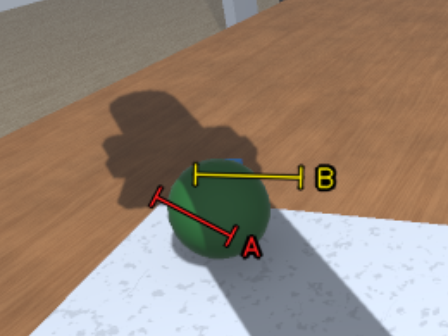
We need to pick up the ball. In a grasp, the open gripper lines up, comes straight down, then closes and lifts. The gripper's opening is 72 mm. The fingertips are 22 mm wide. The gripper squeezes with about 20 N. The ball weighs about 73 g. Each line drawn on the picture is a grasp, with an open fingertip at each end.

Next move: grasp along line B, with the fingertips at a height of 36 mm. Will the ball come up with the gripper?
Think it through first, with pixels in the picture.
Open fingertips: [195, 174] and [300, 177]
Way in: clear.
The fingers overlap it by 16 mm from their tips.
They meet a corner or a slope.
That's too steep for friction to hold.
Answer: No
